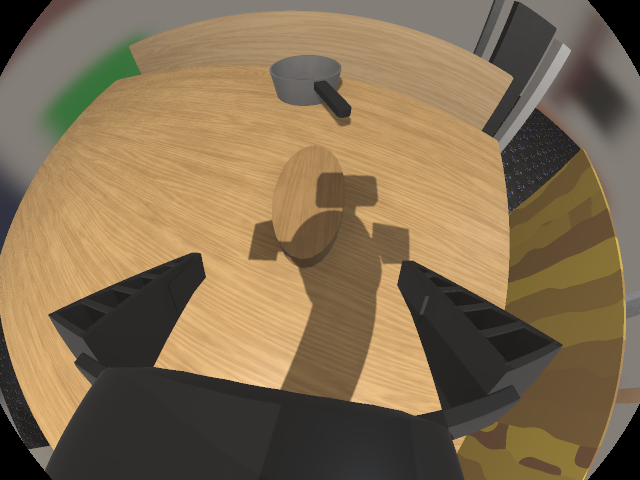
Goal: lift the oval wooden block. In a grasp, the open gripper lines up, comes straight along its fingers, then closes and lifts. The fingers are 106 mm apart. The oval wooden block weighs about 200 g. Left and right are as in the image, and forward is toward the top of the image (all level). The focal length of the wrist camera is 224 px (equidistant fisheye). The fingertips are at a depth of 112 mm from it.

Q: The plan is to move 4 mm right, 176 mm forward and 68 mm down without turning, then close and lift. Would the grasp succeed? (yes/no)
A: no

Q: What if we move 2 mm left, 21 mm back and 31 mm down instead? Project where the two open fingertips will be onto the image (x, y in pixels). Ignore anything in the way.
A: (219, 308) and (382, 316)

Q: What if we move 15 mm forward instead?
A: (208, 239) and (396, 245)
